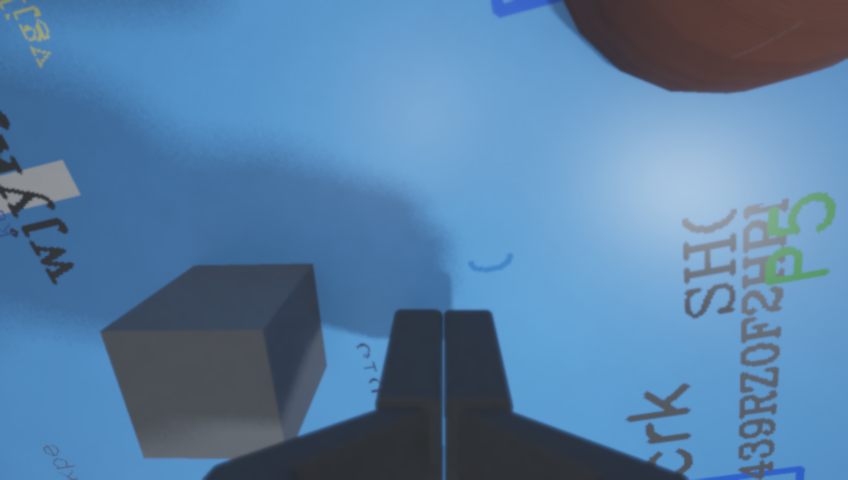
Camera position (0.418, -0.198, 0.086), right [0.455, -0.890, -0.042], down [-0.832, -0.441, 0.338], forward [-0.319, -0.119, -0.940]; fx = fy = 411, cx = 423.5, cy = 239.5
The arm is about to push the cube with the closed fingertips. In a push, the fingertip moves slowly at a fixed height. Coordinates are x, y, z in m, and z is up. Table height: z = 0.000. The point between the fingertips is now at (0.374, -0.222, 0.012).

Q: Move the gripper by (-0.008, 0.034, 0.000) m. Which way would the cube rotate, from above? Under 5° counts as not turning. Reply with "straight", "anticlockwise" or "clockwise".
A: anticlockwise
